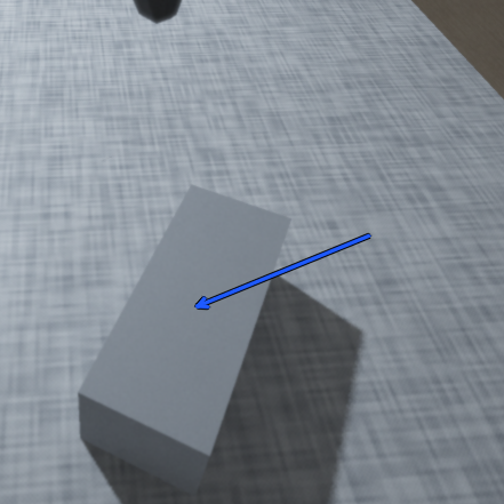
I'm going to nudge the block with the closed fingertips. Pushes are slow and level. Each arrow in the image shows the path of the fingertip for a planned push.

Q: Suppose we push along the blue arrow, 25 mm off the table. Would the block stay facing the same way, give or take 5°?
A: No
